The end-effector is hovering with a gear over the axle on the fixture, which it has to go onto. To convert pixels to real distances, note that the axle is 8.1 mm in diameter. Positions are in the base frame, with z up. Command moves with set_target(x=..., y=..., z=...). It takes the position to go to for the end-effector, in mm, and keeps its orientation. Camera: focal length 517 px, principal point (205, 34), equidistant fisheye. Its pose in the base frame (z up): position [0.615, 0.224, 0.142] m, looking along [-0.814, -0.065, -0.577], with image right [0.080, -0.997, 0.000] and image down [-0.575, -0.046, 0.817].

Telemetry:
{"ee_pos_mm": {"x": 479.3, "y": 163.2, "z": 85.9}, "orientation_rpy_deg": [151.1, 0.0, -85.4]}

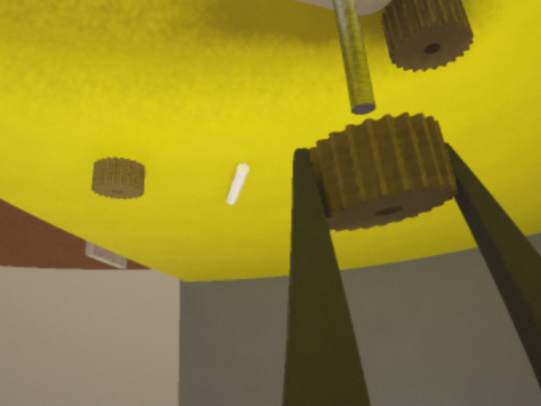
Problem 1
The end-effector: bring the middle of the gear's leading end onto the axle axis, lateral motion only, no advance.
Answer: set_target(x=475.4, y=162.9, z=85.9)
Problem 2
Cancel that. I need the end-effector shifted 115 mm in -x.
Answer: set_target(x=364.3, y=163.2, z=85.9)
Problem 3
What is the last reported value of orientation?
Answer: [151.1, 0.0, -85.4]
